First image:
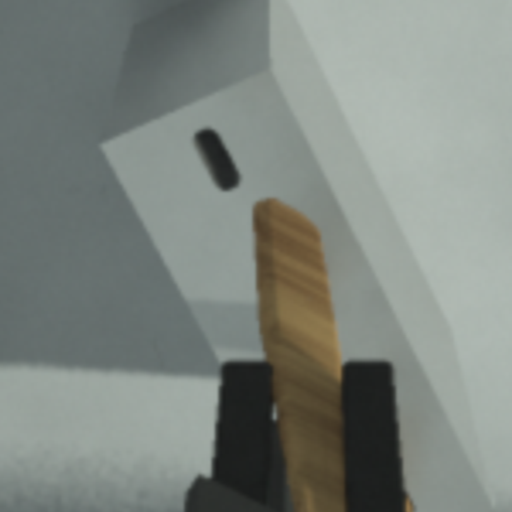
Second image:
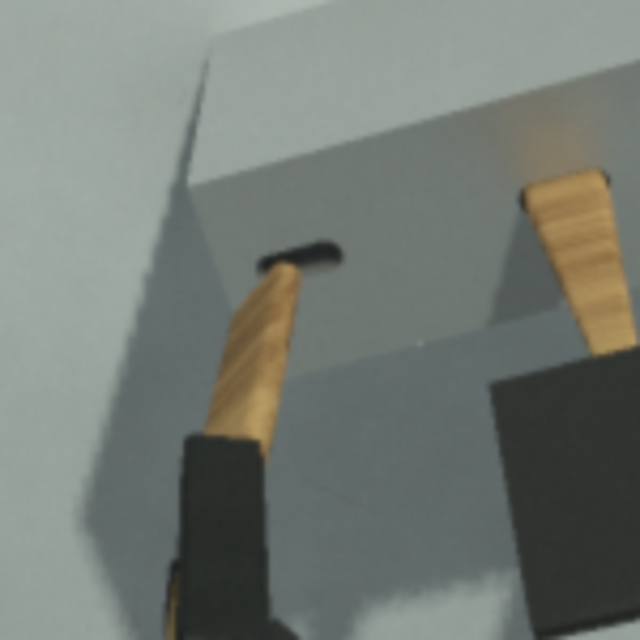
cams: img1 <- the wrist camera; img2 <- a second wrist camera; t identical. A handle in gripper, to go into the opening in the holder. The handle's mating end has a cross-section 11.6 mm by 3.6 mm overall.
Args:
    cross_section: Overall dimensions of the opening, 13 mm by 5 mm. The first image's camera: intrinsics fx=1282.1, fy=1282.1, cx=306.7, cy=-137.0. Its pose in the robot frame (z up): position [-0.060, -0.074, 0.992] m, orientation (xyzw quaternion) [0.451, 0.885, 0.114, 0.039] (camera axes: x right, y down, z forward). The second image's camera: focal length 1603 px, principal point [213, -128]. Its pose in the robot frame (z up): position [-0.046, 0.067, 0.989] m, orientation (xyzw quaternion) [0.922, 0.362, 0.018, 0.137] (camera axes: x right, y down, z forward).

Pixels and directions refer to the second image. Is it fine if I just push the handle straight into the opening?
No. Swing the handle's tail end 4 degrees right and 2 degrees away from the camera, pivoting on its leading end. Roll it 34 degrees clockwise, as seen from its tail end. Shift the handle 3.8 mm right and 12.1 mm away from the camera. Then guide it straight in.
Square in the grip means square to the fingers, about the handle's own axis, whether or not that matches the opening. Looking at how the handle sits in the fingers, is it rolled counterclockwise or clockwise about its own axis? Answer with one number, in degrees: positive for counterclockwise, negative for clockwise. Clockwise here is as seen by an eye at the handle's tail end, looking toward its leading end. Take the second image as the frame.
-31
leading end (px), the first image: [285, 211]
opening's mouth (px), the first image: [216, 159]
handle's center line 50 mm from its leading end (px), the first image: [306, 392]
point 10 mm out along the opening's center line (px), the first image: [214, 186]
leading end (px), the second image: [269, 284]
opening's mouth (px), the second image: [299, 263]
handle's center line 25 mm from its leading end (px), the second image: [246, 391]
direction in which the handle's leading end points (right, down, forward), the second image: [0.14, -0.22, 0.97]
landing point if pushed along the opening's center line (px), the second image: [276, 184]
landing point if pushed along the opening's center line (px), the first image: [282, 134]
